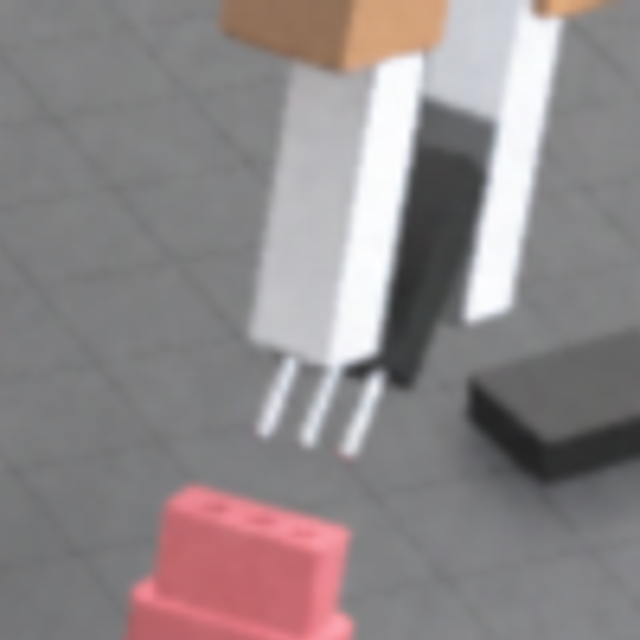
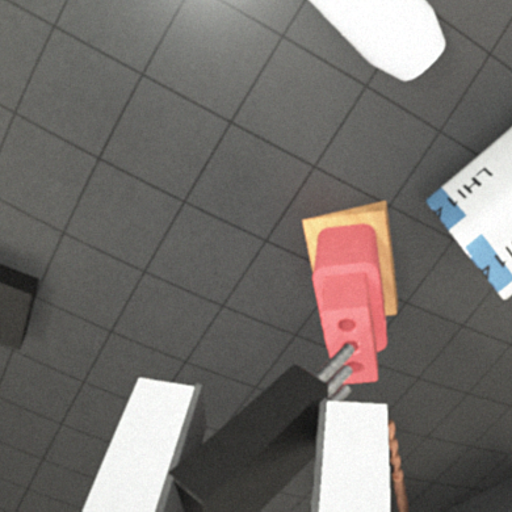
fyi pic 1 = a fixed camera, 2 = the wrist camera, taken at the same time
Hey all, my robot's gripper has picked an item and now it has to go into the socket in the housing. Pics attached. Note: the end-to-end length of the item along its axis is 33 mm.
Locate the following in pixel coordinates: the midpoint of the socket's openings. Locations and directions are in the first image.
[256, 518]
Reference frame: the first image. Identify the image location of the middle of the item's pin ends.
[303, 446]
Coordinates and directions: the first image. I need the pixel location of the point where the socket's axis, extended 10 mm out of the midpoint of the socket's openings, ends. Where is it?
[271, 427]
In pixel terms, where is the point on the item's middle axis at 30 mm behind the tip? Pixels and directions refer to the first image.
[404, 179]
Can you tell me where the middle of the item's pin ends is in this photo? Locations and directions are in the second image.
[347, 369]
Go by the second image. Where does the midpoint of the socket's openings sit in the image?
[350, 348]
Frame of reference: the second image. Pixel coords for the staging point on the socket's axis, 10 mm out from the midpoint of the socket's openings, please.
[349, 390]
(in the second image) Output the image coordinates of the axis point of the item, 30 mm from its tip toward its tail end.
[210, 500]
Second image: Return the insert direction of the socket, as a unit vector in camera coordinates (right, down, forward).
[0.08, -0.35, 0.93]
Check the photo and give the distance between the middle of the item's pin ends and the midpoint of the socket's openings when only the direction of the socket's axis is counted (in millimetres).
9.0 mm
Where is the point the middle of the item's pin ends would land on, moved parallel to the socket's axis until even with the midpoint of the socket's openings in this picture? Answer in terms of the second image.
[348, 332]
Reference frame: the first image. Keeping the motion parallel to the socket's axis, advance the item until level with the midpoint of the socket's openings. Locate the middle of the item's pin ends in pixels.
[289, 528]
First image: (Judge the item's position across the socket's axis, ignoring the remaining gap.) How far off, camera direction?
1.3 mm too close to the camera.
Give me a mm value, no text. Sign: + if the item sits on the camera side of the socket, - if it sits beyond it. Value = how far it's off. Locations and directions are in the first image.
1.3
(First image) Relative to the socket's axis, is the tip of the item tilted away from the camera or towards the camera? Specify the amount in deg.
towards, 33°
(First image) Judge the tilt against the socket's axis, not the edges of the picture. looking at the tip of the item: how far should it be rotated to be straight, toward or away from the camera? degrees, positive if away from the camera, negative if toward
+33°
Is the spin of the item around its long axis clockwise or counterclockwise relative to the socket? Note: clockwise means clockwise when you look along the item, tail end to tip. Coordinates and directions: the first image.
clockwise
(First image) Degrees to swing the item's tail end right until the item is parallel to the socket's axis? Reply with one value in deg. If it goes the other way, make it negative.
-11
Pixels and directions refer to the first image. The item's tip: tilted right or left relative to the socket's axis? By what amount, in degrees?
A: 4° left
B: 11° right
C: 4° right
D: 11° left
D
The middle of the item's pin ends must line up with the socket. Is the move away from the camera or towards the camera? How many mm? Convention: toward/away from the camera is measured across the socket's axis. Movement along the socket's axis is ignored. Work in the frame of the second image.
away, 3.7 mm
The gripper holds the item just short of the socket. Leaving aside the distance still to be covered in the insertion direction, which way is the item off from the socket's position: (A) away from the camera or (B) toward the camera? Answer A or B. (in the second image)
B
